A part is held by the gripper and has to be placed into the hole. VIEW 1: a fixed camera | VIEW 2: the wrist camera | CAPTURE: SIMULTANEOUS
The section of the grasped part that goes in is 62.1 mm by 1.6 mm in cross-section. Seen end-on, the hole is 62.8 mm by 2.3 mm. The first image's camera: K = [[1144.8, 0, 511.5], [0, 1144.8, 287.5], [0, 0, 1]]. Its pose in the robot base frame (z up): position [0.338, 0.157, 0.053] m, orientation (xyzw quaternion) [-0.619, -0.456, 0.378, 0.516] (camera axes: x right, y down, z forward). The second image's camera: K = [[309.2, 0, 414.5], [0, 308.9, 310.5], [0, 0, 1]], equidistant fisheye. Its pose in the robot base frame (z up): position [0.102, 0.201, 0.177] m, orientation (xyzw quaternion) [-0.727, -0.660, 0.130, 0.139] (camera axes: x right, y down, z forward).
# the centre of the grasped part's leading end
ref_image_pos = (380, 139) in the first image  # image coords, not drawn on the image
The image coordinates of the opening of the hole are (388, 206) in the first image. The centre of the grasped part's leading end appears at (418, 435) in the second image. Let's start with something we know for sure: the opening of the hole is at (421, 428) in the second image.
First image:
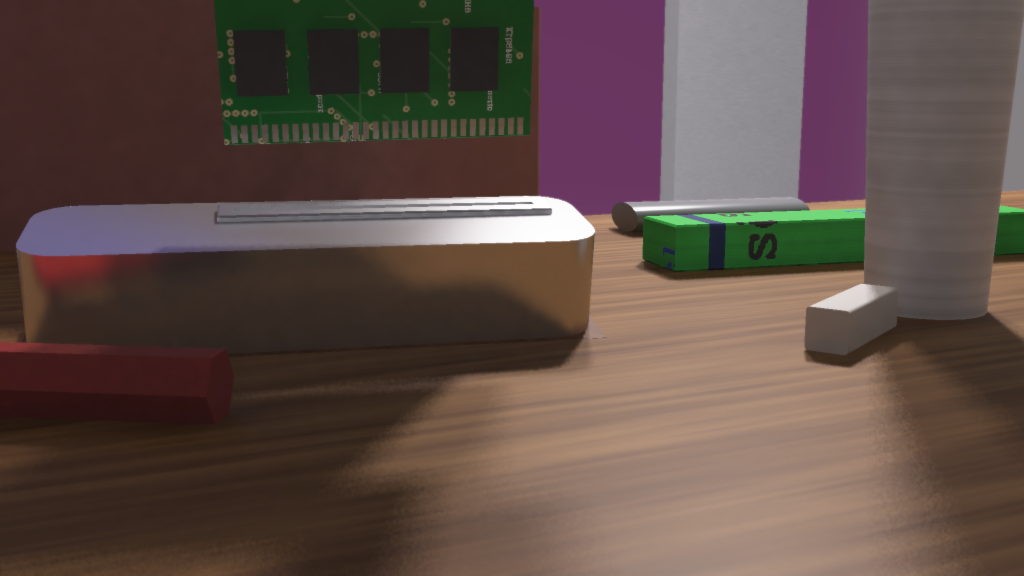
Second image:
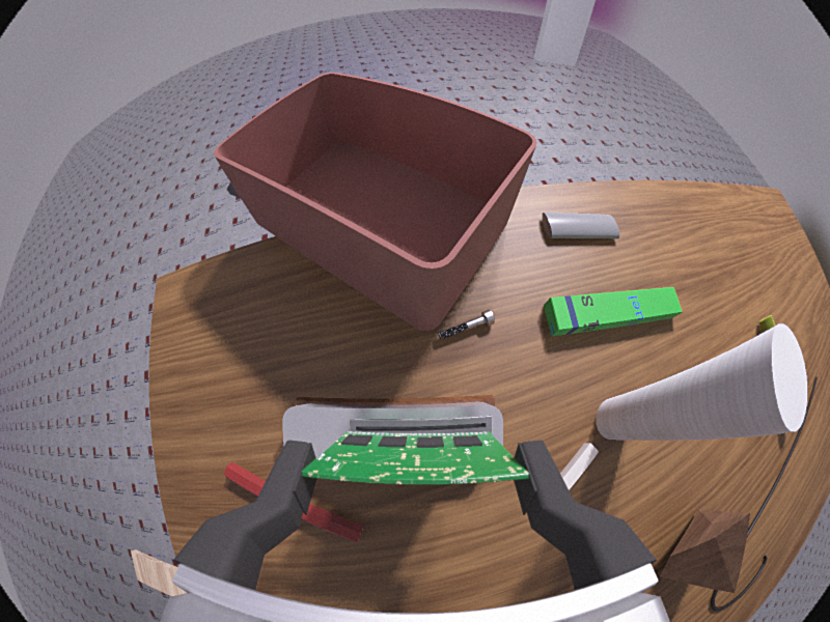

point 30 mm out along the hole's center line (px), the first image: (388, 62)
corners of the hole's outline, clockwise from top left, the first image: (236, 208), (529, 201), (532, 204), (236, 211)
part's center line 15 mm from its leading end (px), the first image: (379, 66)
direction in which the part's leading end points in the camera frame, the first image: [-0.02, 0.92, 0.39]
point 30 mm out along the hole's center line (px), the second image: (422, 441)
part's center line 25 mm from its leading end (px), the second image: (416, 451)
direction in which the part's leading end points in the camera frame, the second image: [0.03, 0.16, 0.99]
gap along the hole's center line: 14.3 mm
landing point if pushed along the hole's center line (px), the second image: (417, 429)
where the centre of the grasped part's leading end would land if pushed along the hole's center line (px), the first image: (380, 207)

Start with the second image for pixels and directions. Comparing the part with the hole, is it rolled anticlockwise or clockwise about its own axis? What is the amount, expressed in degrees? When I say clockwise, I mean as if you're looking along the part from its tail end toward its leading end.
clockwise, 1°

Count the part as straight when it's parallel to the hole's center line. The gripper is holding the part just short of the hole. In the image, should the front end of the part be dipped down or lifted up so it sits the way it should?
down

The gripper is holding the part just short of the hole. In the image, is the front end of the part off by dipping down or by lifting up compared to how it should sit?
up

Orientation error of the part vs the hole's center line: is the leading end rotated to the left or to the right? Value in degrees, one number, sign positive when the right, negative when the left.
2

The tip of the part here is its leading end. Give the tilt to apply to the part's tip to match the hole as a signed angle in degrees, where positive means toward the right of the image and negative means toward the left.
-2°

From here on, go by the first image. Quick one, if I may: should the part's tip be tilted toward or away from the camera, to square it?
Toward
